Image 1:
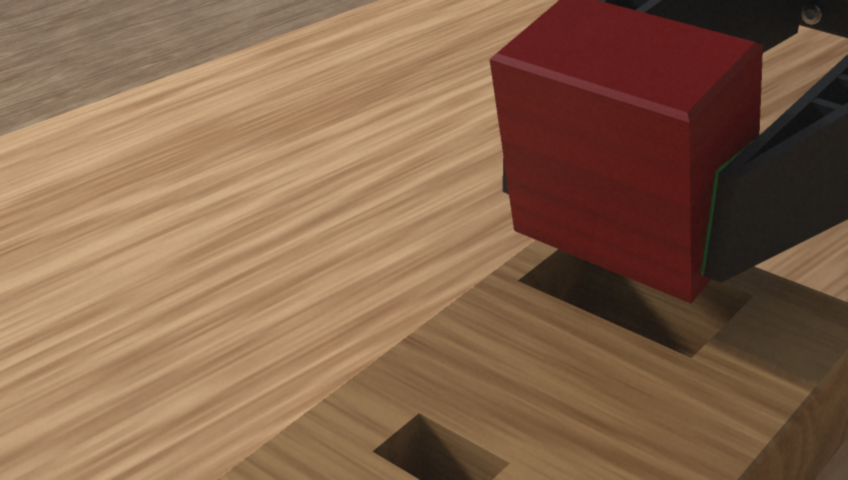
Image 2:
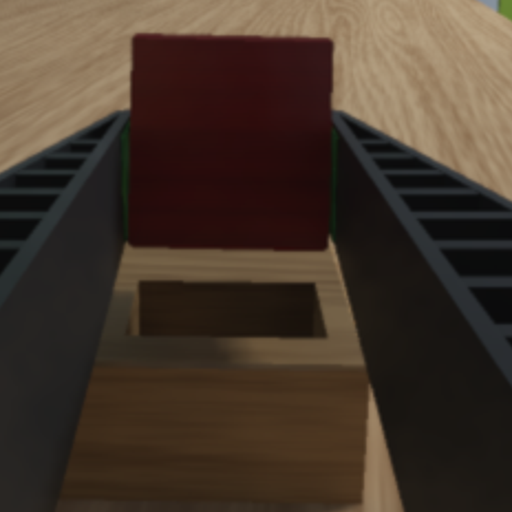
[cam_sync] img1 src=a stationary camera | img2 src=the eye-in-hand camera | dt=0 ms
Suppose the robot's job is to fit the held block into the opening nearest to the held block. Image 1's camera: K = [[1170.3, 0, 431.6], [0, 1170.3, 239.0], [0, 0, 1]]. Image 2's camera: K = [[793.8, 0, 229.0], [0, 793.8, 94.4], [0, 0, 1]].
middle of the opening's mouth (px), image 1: (634, 288)
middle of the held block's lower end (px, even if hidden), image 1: (632, 232)
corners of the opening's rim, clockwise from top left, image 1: (517, 280), (585, 228), (753, 295), (691, 358)
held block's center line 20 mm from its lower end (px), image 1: (627, 134)
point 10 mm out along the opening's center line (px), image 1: (637, 239)
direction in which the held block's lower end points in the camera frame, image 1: [0.15, 0.74, 0.66]
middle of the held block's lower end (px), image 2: (227, 238)
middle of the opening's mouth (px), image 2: (226, 307)
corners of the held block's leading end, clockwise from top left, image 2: (144, 225), (311, 229), (322, 252), (133, 248)
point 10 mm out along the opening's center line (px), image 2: (227, 255)
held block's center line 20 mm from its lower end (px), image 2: (230, 125)
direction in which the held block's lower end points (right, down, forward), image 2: [-0.02, 1.00, 0.03]
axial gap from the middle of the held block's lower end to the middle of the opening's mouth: 12.4 mm
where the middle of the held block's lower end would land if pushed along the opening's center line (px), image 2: (226, 302)
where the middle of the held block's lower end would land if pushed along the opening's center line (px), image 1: (627, 293)
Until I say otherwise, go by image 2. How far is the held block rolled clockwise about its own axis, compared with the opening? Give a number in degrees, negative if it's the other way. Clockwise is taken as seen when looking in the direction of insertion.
0
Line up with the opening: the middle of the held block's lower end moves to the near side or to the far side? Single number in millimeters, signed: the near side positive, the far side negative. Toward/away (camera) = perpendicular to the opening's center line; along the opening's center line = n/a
2.0
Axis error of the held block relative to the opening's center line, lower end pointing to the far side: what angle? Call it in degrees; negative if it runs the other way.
-11
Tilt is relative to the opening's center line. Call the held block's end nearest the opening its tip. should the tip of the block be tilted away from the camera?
yes
